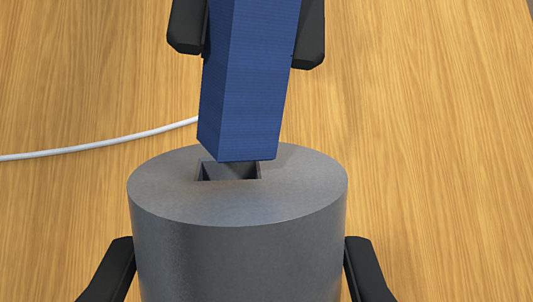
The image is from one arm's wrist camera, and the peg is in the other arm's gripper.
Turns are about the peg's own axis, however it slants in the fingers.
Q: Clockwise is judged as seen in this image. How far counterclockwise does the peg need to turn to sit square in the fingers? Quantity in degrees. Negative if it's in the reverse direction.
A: -23
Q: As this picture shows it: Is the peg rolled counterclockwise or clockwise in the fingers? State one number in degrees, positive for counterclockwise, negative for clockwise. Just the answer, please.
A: 23
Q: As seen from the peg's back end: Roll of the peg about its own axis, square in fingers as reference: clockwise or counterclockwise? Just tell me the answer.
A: counterclockwise
